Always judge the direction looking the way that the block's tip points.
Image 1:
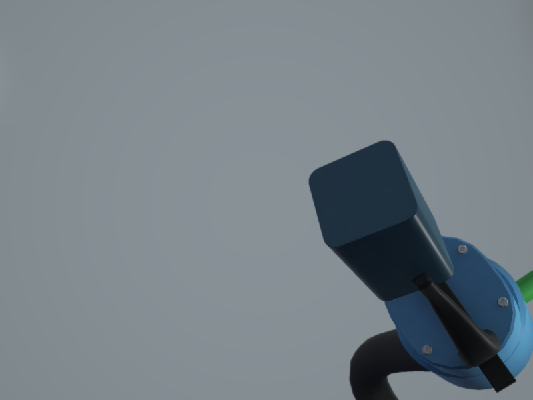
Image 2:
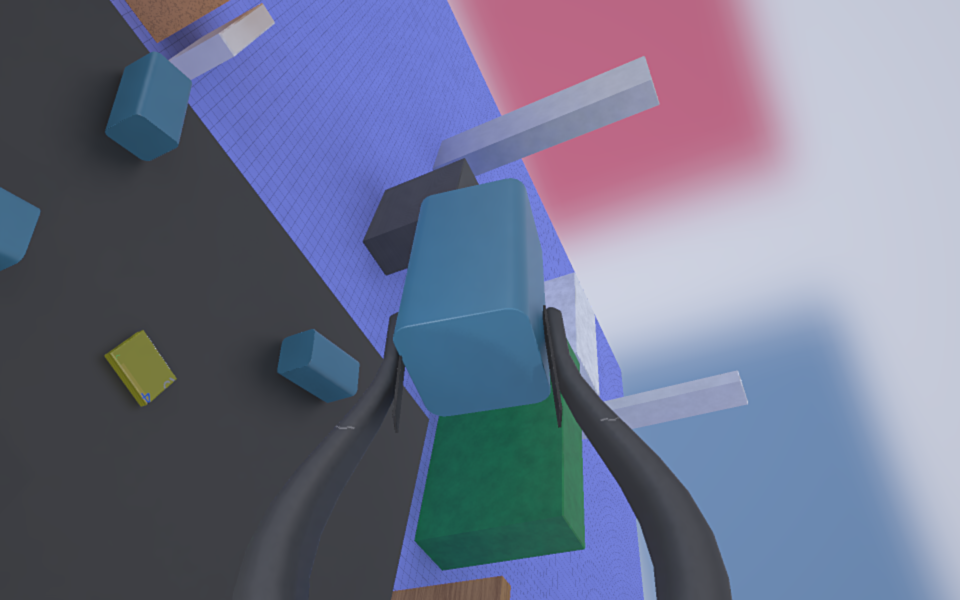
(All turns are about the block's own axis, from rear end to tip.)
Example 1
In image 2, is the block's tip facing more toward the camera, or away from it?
away
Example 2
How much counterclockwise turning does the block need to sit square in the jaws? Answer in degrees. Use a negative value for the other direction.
-14
